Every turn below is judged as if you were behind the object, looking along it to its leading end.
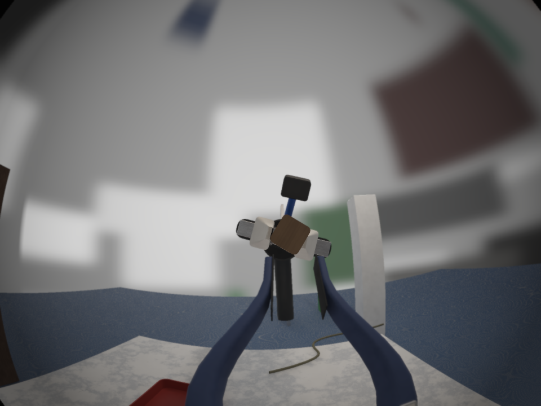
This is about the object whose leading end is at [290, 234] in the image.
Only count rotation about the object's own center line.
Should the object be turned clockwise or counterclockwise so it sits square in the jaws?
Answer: Clockwise

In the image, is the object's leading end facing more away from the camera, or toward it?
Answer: Toward

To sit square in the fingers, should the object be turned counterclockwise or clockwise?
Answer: Clockwise
